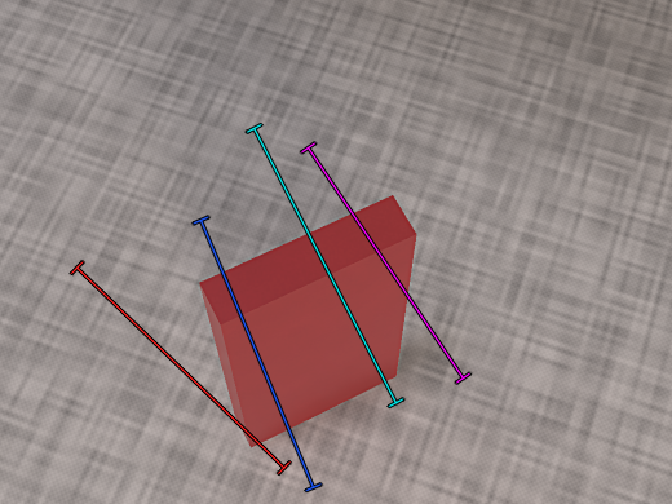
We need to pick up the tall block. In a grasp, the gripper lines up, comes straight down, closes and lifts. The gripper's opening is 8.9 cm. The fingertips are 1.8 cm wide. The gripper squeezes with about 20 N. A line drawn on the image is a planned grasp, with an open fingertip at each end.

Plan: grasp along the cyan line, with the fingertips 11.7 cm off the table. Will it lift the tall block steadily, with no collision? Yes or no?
No
